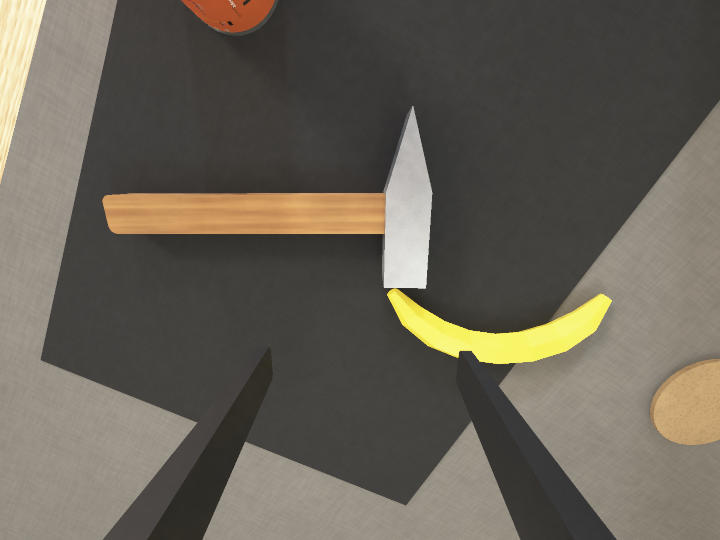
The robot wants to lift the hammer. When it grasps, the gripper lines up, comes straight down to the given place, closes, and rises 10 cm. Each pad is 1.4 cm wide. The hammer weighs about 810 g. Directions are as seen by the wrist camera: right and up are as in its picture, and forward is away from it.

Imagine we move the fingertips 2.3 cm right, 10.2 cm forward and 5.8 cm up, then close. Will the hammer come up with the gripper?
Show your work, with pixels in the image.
Open fingertips: [344, 237] and [442, 238]
Their height above the table: 2.8 cm
Way in: clear.
The fingers overlap it by 0.3 cm from their tips.
Width at the pads: 3.1 cm
Once gripped, the pads press on it head-on.
Weight: about 810 g
Center of mass: [389, 218], 1.7 cm horizontally from the middle of where it's gripped
The pads can hold that.
Answer: Yes

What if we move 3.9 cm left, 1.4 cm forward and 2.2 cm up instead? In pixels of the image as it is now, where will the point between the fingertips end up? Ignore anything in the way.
[272, 300]

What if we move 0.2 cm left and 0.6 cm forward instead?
[358, 357]
